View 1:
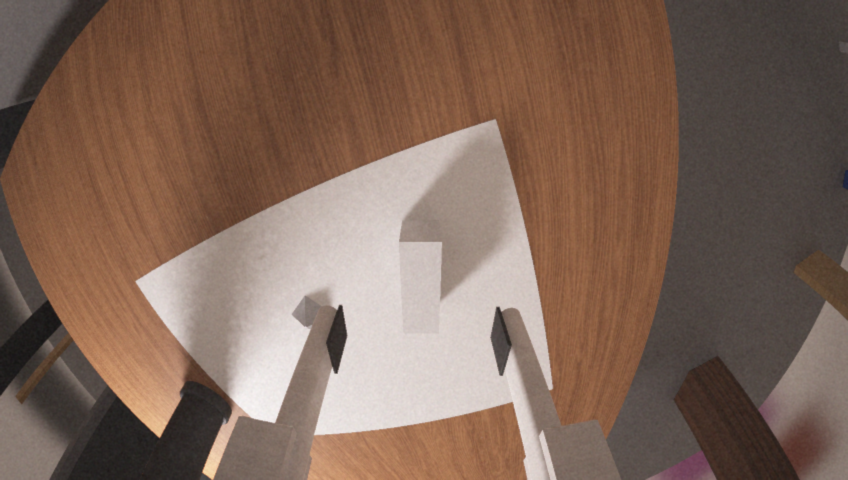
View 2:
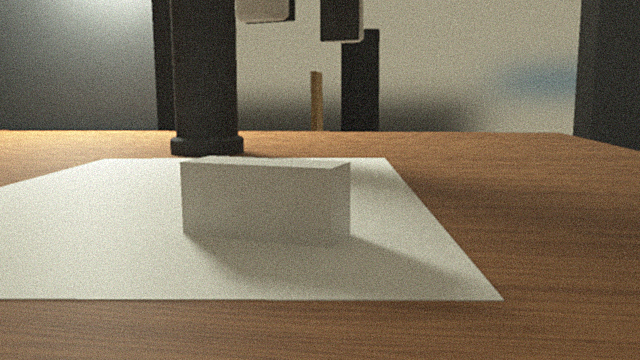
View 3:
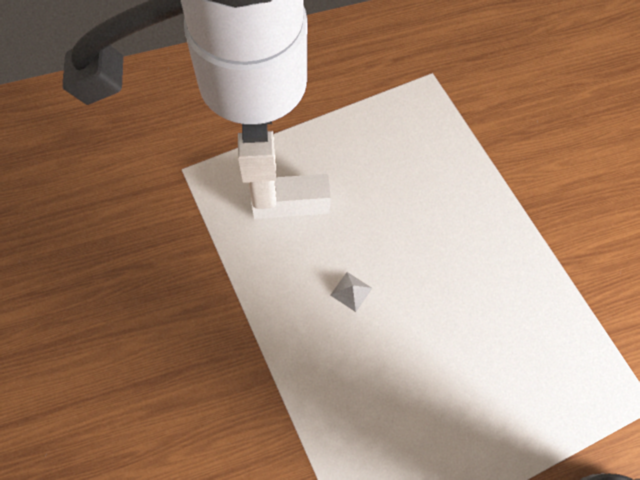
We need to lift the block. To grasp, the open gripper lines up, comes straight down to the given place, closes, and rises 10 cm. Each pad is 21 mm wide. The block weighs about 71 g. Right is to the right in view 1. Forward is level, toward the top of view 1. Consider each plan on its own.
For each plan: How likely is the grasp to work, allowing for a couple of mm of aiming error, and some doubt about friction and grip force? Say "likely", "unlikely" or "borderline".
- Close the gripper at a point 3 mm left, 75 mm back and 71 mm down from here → borderline
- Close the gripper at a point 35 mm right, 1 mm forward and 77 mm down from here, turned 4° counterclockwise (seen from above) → unlikely
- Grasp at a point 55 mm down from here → unlikely
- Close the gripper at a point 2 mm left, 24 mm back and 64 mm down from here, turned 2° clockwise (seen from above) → likely
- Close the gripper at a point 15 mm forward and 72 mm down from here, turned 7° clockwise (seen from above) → likely
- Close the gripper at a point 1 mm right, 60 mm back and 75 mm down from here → likely
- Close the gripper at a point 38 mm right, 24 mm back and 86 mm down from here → unlikely
